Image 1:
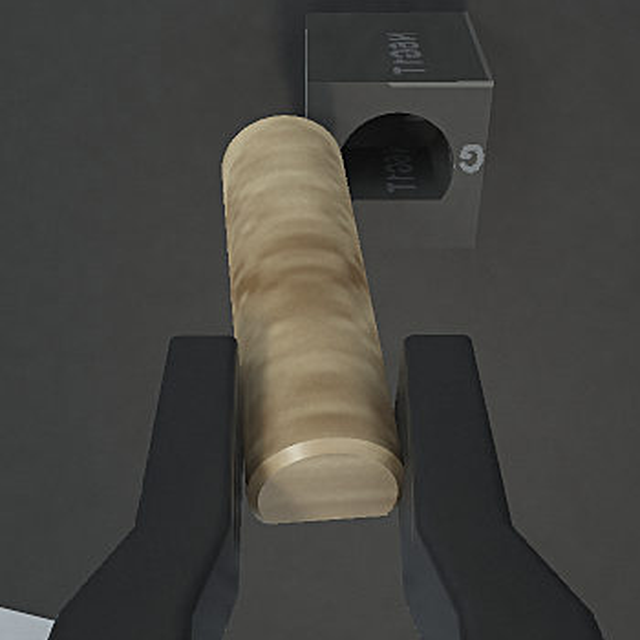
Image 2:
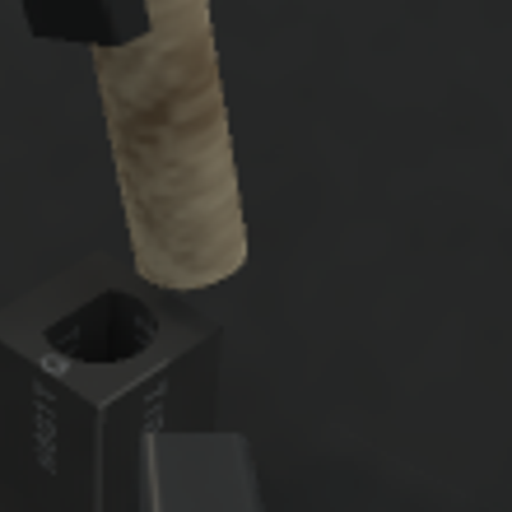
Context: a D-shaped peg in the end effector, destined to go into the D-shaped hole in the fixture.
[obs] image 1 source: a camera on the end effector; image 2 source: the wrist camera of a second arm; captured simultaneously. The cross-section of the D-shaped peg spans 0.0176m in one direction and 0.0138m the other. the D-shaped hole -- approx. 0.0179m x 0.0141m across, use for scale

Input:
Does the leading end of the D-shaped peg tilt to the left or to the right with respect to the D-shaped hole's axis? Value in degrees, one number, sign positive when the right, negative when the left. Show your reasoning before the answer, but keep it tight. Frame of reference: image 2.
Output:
Leading end at [192, 260]
30 mm back along its center line: [162, 97]
If it were straight, that would be at [200, 100]
The difference has a component of 38.4 px to the left
At about 6.84 px/mm, that's 38.4 / 6.84 = 5.6 mm
Its back end leans asin(5.6 / 30) = 11° that way, so its leading end points to the right
Answer: 11
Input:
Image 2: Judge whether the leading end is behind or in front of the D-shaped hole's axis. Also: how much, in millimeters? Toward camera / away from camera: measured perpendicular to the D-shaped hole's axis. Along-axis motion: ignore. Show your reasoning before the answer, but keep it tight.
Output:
Image 2: leading end at [192, 260], D-shaped hole at [99, 325]
Image 1: leading end at [281, 164], D-shaped hole at [395, 169]
Let g be the gap along the axis, d the offset away from image 2's camera, and s the offset to the right in image 2
s ≈ 14.0 mm
In image 2 it looks 10.5 mm out along the axis: 0.76 g + 0.65 d - 0.02 s = 10.5
In image 1 it looks -16.1 mm across the axis (right is positive): -0.86 d - 0.51 s = -16.1
Solving: g = 5.3 mm, d = 10.4 mm
Answer: 10.4 mm behind
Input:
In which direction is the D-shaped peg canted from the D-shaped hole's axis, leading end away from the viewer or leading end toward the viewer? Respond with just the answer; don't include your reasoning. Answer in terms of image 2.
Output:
toward
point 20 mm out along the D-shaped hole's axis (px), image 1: [405, 233]
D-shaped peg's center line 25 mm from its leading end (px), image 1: [297, 276]
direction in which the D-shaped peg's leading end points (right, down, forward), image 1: [-0.09, -0.75, 0.65]
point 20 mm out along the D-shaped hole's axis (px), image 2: [101, 222]
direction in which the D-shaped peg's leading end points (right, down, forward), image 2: [0.22, 0.68, 0.70]
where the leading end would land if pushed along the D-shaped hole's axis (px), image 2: [190, 287]
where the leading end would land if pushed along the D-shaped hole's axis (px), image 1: [282, 148]
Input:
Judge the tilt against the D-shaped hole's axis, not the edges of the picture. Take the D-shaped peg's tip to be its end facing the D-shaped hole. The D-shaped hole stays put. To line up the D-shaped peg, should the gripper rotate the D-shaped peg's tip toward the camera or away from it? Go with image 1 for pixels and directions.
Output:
Rotate the tip 10° away from the camera.
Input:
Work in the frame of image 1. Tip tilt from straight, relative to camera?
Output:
10° toward the camera.
